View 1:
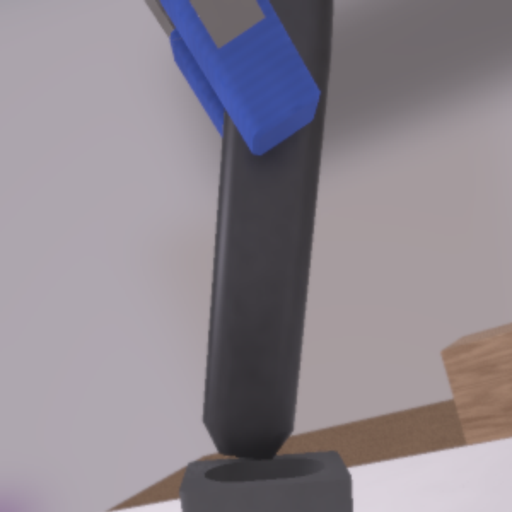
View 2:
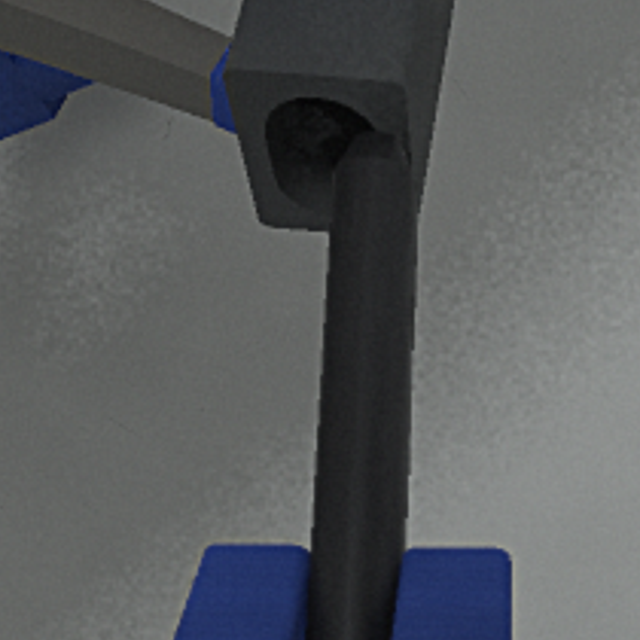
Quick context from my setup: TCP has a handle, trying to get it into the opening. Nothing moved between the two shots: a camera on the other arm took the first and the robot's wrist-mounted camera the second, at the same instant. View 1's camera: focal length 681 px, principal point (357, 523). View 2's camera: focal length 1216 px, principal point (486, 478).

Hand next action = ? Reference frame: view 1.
Swing the handle's tail end 10° left and 5° towards the camera, pivoting on its leading end. Shift the handle 2 mm right and 5 mm towards the camera. Then guide it straight in.
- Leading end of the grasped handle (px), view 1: (246, 455)
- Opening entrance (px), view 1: (265, 469)
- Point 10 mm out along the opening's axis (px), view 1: (258, 391)
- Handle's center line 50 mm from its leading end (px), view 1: (281, 38)
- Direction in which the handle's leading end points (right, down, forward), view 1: [-0.12, 0.97, 0.22]
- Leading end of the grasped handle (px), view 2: (378, 154)
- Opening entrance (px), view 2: (326, 160)
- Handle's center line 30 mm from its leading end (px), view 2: (362, 482)
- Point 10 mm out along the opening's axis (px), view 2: (307, 249)
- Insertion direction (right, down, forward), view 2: [0.10, -0.89, 0.45]
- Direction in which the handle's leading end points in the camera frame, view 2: [0.02, -0.96, 0.29]
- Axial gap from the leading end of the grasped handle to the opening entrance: 1 mm
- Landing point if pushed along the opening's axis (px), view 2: (379, 147)
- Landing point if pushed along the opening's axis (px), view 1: (246, 461)
